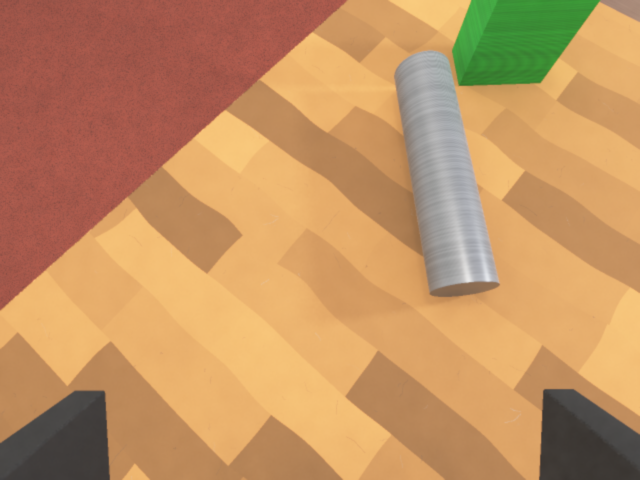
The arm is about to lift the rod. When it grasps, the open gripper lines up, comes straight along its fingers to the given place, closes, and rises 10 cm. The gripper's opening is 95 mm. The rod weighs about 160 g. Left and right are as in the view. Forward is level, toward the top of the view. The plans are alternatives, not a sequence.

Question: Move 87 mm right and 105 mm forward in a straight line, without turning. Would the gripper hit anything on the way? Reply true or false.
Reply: false

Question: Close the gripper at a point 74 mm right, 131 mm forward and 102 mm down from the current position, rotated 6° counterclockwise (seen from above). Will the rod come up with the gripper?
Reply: No.

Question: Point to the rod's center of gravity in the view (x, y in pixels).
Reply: (440, 169)

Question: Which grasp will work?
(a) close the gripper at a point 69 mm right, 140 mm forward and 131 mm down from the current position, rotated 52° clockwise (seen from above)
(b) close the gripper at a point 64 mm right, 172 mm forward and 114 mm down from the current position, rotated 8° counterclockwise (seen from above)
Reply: (b)

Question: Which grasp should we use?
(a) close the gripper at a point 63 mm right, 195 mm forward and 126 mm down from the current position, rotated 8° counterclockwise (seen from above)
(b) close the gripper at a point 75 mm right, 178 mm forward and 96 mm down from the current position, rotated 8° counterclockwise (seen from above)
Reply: (a)

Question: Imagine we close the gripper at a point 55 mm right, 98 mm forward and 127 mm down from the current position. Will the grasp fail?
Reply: No

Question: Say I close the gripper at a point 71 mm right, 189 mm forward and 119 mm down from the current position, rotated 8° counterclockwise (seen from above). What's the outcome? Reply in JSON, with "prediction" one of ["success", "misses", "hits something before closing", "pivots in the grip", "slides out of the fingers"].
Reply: {"prediction": "success"}

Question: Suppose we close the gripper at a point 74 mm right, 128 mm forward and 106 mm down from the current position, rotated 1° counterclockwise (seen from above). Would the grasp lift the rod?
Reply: No
